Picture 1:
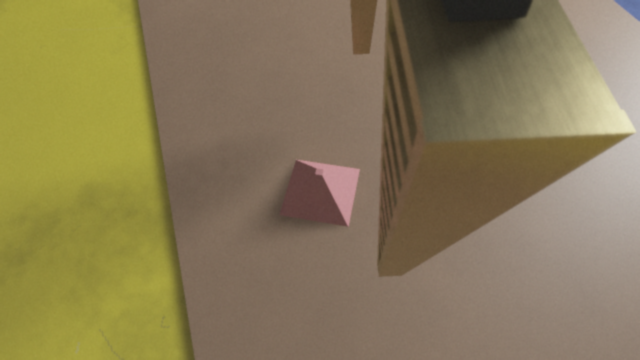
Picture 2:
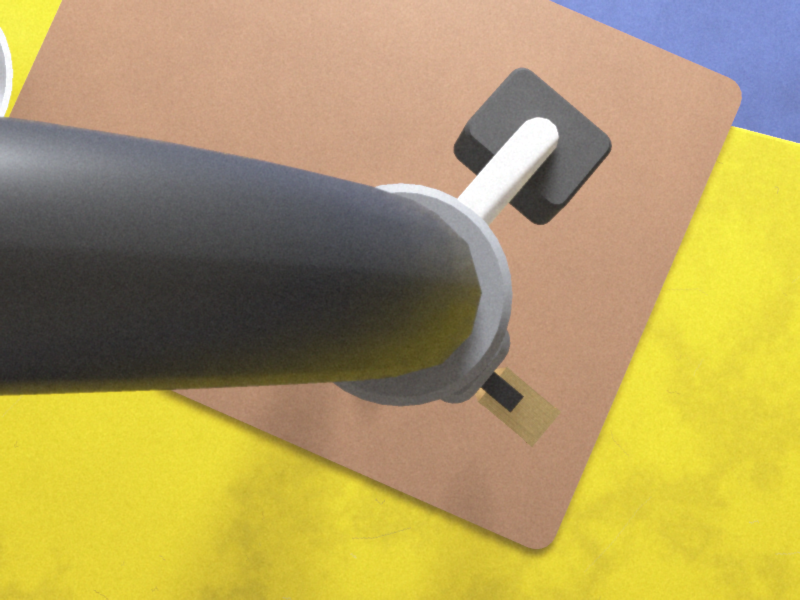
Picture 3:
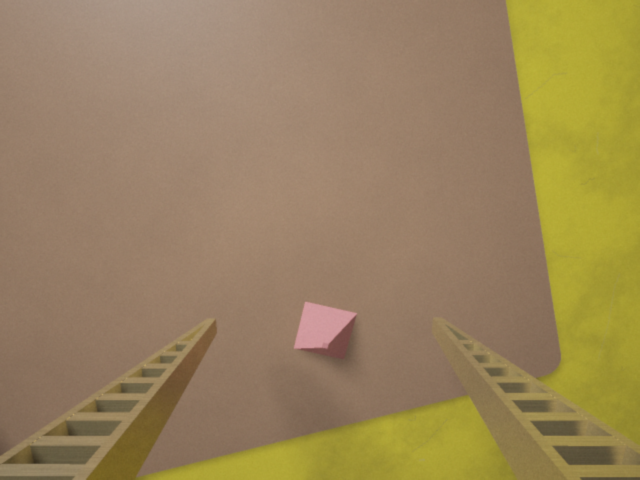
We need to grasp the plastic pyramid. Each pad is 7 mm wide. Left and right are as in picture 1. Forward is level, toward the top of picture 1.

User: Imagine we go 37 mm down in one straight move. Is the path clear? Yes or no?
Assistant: No
